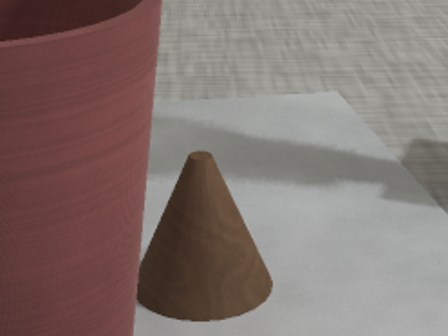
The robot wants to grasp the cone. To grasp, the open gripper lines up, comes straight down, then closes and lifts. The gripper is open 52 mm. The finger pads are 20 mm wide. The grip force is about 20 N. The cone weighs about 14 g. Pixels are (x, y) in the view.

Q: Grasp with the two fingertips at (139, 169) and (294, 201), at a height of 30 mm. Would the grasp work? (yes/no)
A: yes
